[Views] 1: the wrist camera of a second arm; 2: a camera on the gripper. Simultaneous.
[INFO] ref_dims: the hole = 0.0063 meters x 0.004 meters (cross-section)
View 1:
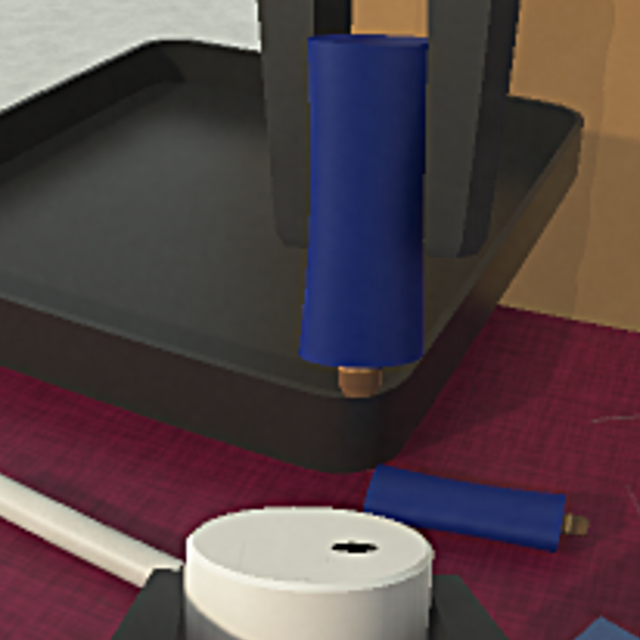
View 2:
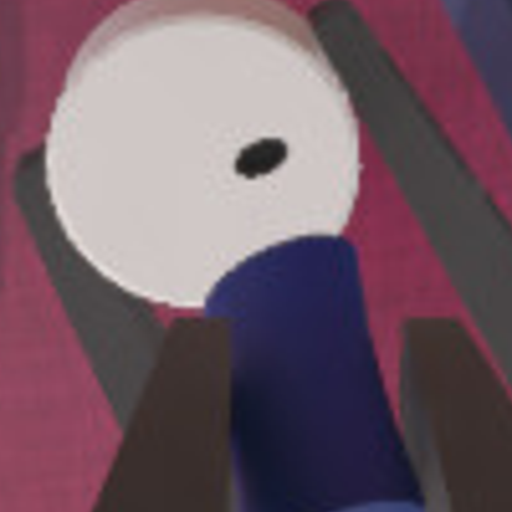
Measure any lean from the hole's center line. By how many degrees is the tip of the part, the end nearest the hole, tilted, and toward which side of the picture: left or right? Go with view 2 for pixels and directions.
5° to the left
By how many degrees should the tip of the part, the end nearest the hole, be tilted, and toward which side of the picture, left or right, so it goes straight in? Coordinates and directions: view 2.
5° to the right
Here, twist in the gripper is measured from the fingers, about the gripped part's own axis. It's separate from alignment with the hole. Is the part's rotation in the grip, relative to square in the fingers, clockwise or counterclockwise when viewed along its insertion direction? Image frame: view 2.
Counterclockwise
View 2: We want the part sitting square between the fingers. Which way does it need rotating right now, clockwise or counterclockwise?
It needs rotating clockwise, by 31°.
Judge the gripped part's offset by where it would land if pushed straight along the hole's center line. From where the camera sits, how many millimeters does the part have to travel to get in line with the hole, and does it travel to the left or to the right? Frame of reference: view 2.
0.7 mm, to the left
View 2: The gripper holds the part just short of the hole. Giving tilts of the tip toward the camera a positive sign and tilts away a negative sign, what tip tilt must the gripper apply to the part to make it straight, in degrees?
-12°
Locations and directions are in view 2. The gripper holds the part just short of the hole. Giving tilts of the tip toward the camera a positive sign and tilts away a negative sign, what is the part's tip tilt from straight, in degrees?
+12°
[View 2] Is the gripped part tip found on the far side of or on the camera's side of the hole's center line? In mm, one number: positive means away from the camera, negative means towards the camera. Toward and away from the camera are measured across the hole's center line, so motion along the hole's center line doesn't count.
3.0
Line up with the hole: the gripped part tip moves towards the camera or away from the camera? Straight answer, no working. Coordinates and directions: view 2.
towards
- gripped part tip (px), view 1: (359, 393)
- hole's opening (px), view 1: (354, 547)
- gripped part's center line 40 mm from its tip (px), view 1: (373, 81)
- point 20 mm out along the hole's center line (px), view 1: (361, 402)
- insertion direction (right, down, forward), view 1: [-0.03, 1.00, -0.02]
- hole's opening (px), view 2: (261, 157)
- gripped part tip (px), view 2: (273, 255)
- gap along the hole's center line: 21.9 mm
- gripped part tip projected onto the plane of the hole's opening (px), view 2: (269, 184)
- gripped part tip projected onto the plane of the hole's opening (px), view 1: (351, 555)
